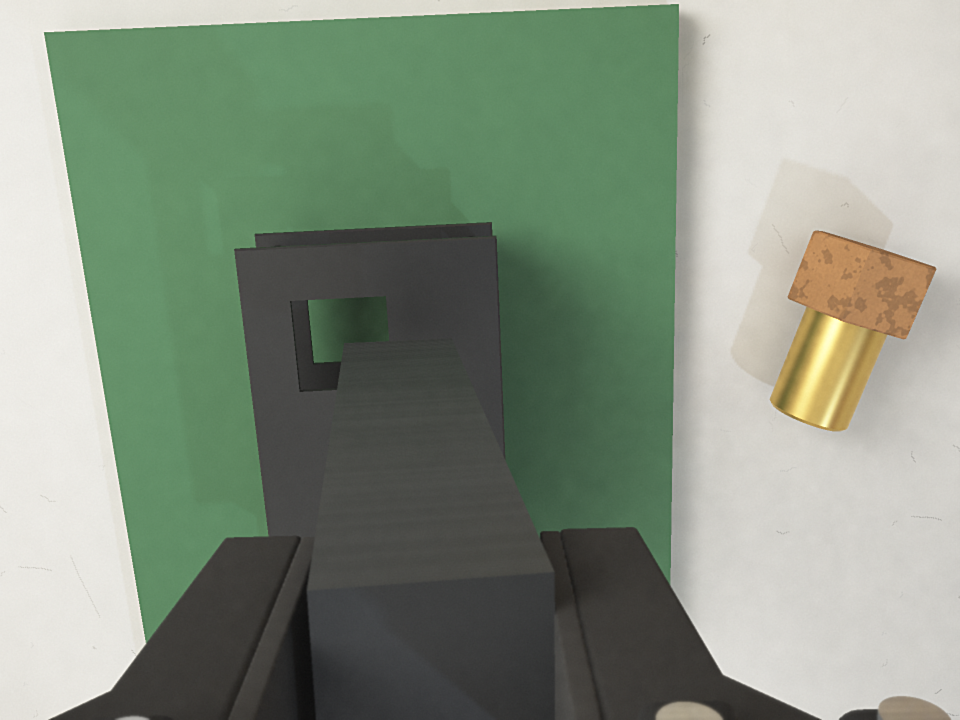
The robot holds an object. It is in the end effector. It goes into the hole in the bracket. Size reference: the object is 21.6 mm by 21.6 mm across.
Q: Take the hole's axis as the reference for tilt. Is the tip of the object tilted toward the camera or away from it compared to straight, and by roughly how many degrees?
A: Away from the camera, 5°

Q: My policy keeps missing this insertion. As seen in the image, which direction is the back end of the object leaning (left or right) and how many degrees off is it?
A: Right, 3 degrees

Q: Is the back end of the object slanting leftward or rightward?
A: It slants rightward.

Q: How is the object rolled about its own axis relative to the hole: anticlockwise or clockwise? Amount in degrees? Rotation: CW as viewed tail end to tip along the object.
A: 1 deg clockwise

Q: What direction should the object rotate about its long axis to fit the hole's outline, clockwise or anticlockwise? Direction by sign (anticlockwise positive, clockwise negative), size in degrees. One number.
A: 1

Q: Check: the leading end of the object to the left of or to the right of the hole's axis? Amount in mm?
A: 15.0 mm right
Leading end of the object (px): (400, 392)
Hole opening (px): (342, 344)
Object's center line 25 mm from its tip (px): (404, 427)
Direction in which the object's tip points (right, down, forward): [-0.11, -0.21, 0.97]

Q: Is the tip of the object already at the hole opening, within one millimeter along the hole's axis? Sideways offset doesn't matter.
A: No
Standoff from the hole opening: 30.4 mm
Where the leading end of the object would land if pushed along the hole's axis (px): (406, 352)
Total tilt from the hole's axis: 6 deg
